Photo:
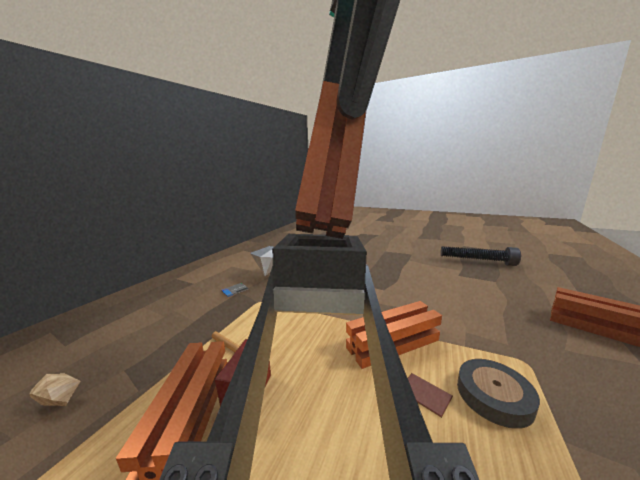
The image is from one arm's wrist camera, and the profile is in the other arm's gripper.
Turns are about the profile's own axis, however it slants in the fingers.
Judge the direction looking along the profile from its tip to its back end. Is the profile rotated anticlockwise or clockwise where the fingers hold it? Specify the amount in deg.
anticlockwise, 19 degrees
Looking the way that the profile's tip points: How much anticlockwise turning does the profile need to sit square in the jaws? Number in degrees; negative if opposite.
+19
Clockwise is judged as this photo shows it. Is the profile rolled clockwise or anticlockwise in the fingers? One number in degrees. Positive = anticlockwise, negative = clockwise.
+19
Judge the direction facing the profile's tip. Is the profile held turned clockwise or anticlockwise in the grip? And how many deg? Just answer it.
anticlockwise, 19 degrees
